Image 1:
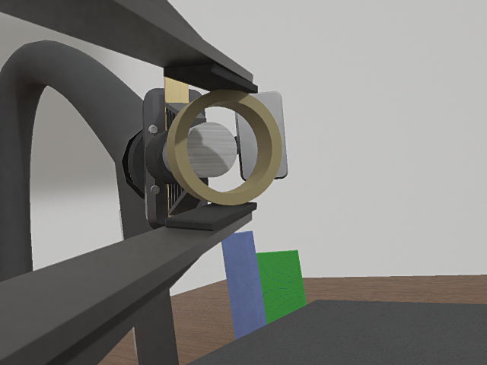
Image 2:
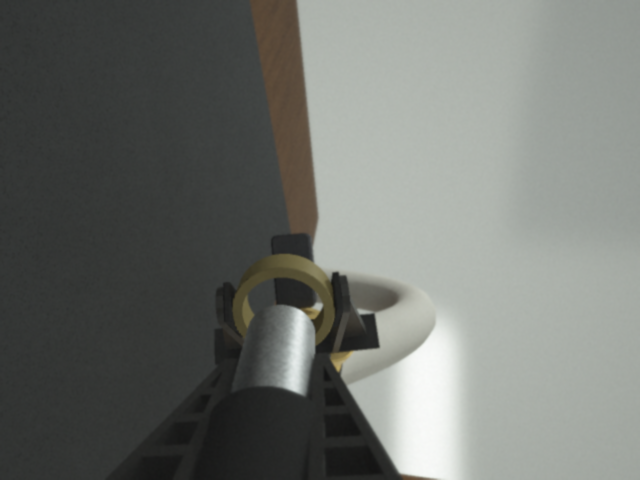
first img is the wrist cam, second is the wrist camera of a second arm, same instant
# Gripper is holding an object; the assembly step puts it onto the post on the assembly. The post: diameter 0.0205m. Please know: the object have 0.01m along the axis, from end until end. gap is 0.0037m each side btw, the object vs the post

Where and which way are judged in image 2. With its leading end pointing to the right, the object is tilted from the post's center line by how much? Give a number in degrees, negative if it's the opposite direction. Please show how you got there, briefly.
Leading end at (283, 313)
10 mm back along its center line: (285, 298)
If it were straight, that would be at (285, 298)
The difference has a component of 0.0 px to the right
At about 2.75 px/mm, that's 0.0 / 2.75 = 0.0 mm
Its tail end leans asin(0.0 / 10) = 0° that way
Answer: 0
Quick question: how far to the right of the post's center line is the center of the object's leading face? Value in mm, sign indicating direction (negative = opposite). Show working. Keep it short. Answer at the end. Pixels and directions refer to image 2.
Leading end at (283, 313), post at (281, 334)
Gap along the axis ≈ 16.0 mm
Pushed straight on, it lands at (279, 342)
Its miss has a component of 1.0 px to the left
Scale that way ≈ 3.29 px/mm
Offset = 1.0 / 3.29 = 0.3 mm
Answer: -0.3
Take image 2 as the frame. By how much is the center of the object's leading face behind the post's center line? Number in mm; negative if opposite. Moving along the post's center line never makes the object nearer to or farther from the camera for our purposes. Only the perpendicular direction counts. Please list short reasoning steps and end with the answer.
Image 2: leading end at (283, 313), post at (281, 334)
Image 1: leading end at (219, 149), post at (211, 149)
Let g be the gap along the axis, d the offset away from image 2's camera, and s the offset to the right in image 2
s ≈ -0.3 mm
In image 2 it looks 6.9 mm out along the axis: 0.59 g - 0.81 d = 6.9
In image 1 it looks 2.5 mm out along the axis: 0.34 g - 0.94 d - 0.03 s = 2.5
Solving: g = 16.0 mm, d = 3.1 mm
Answer: 3.1
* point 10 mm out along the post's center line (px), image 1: (221, 147)
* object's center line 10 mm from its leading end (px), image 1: (231, 147)
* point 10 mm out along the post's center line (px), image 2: (283, 315)
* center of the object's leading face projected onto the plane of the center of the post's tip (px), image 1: (203, 152)
